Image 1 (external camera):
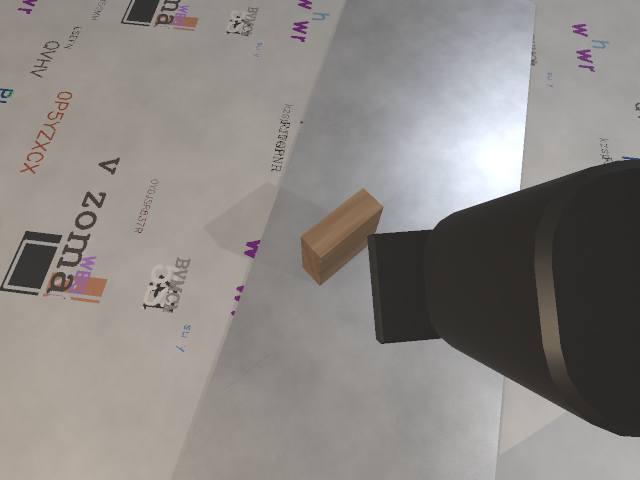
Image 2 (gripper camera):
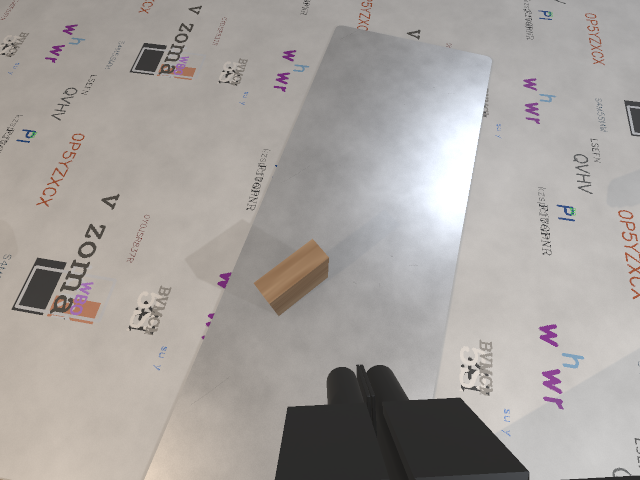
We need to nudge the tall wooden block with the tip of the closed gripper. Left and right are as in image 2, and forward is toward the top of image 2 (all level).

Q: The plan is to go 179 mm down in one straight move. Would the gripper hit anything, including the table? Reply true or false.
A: false
